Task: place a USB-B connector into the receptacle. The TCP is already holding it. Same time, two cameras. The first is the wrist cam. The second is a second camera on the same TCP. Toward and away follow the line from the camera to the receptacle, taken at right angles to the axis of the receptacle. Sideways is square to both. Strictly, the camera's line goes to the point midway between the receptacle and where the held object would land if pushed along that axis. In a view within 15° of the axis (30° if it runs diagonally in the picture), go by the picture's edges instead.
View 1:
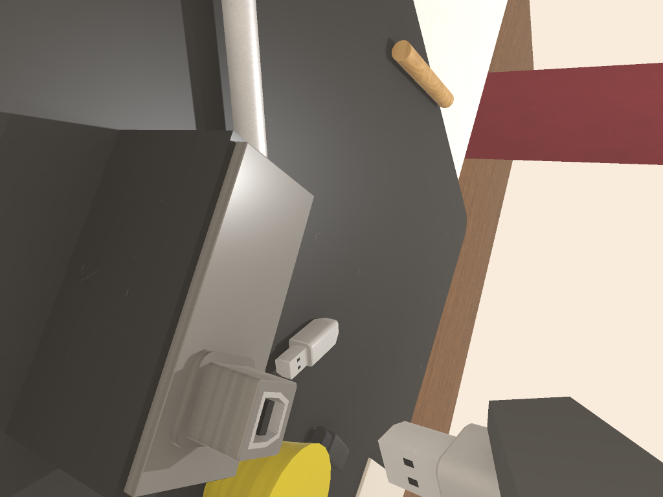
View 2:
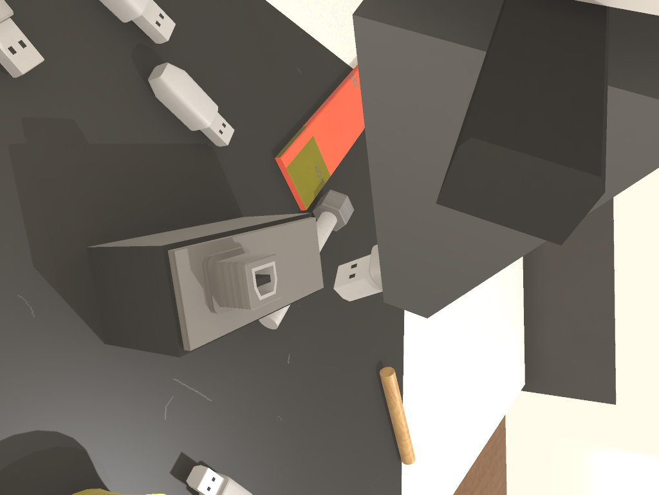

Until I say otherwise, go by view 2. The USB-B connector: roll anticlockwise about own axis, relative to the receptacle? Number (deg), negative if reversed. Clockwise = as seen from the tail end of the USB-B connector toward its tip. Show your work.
Across its tip, its midline runs from (335, 277) to (350, 293)
Matched to the receptacle, that would run from (338, 272) to (347, 298)
So it's rolled about 37° anticlockwise
Final answer: 37
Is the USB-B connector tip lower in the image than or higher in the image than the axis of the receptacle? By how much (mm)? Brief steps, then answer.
Tip at (343, 285), receptacle at (265, 280)
Gap along the axis ≈ 24.5 mm
Pushed straight in, it lands at (272, 282)
Its miss has a component of 1.5 px toward the bottom of the picture
Scale that way ≈ 3.41 px/mm
Offset = 1.5 / 3.41 = 0.4 mm
Final answer: lower, 0.4 mm
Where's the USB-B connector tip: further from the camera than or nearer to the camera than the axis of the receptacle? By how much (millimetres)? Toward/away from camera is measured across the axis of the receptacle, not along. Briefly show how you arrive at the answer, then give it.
View 2: tip at (343, 285), receptacle at (265, 280)
View 1: tip at (395, 447), receptacle at (270, 419)
Let g be the gap along the axis, d the offset away from view 2's camera, and s the offset downward in view 2
s ≈ 0.5 mm
In view 2 it looks 20.6 mm out along the axis: 0.76 g + 0.65 d = 20.6
In view 1 it looks -3.1 mm across the axis (down is positive): -1.0 d + 0.06 s = -3.1
Solving: g = 24.4 mm, d = 3.1 mm
Final answer: further, 3.1 mm
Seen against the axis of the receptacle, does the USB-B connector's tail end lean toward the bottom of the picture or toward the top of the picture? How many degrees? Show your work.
Tip at (343, 285)
10 mm back along its center line: (374, 275)
If it were straight, that would be at (376, 286)
The difference has a component of 11.8 px toward the top of the picture
At about 3.9 px/mm, that's 11.8 / 3.9 = 3.0 mm
Its tail end leans asin(3.0 / 10) = 17° that way, so its tip points toward the bottom of the picture
Final answer: up, 17°
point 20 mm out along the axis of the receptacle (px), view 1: (364, 456)
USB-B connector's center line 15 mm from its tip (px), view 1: (477, 477)
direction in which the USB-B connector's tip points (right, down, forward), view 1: [-0.70, 0.02, 0.71]
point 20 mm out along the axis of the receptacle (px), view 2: (322, 283)
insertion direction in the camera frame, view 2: [-0.84, 0.01, 0.54]
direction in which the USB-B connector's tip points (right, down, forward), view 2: [-0.80, 0.31, 0.51]
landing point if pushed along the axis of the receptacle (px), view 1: (278, 404)
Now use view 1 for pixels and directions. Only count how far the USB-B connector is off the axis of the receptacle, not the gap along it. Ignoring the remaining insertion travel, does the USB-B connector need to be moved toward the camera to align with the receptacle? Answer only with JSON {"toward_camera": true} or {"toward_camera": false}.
{"toward_camera": true}
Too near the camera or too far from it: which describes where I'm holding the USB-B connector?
Too far from it.
